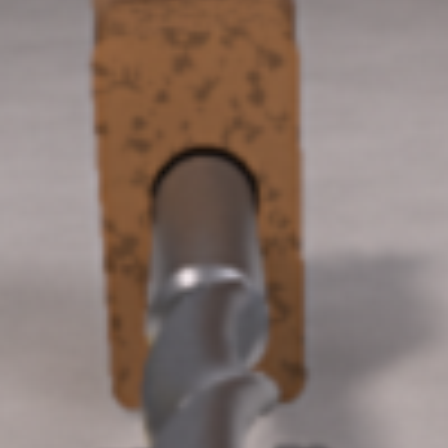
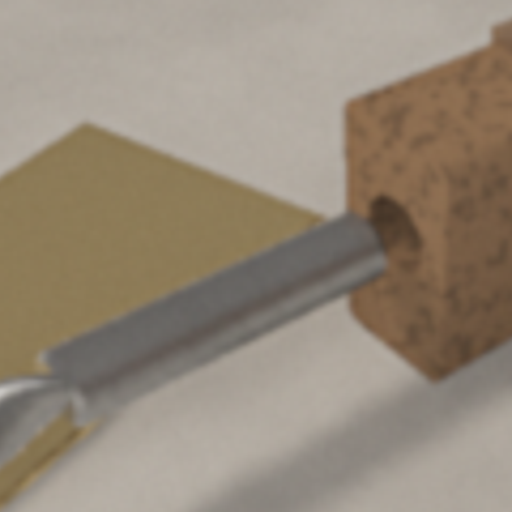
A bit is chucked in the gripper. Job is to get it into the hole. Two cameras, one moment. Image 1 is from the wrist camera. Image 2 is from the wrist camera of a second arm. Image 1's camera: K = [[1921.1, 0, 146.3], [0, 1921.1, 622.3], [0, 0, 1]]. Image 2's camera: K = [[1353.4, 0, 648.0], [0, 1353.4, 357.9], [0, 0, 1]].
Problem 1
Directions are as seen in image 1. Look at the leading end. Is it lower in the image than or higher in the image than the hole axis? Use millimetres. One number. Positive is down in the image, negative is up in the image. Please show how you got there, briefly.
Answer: Leading end at [204, 204], hole at [204, 201]
Gap along the axis ≈ 6.3 mm
Pushed straight in, it lands at [204, 193]
Its miss has a component of 8.0 px up in the image
Scale that way ≈ 7.56 px/mm
Offset = 8.0 / 7.56 = 1.1 mm
=> -1.1
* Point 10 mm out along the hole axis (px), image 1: [205, 218]
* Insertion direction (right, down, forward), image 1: [0.02, -0.42, 0.91]
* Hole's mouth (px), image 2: [395, 234]
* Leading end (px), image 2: [367, 242]
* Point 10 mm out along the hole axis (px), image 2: [350, 256]
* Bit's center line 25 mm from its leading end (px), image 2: [244, 301]
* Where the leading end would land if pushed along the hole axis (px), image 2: [395, 229]
